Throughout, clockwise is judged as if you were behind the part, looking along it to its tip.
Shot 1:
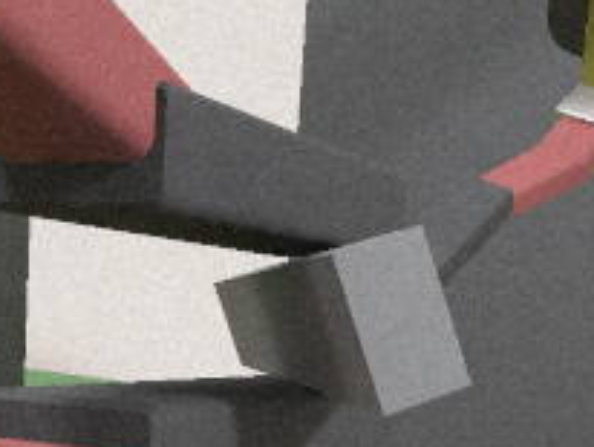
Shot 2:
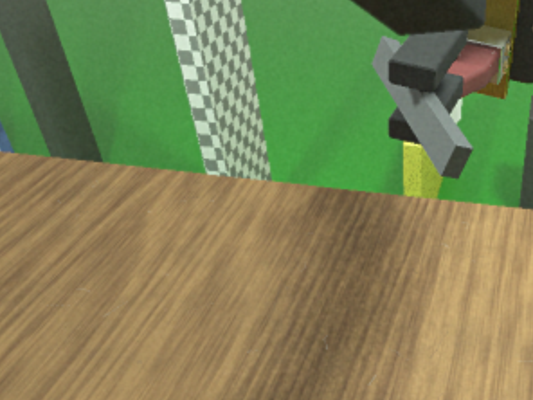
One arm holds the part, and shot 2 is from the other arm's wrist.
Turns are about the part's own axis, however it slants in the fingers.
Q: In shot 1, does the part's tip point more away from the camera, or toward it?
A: Away
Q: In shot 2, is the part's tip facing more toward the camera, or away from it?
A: Toward
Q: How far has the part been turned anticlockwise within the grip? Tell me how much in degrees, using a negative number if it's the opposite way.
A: 21
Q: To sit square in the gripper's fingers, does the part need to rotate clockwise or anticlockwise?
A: Clockwise
